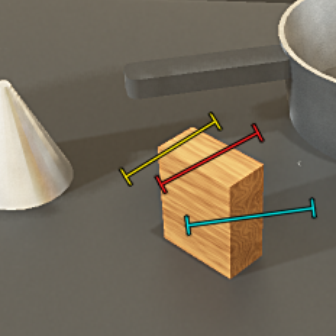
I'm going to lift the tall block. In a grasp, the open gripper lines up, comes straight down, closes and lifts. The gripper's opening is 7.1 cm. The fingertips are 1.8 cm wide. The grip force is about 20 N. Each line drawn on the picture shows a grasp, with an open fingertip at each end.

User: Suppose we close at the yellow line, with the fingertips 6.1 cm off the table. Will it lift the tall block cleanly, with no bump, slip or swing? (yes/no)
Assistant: yes
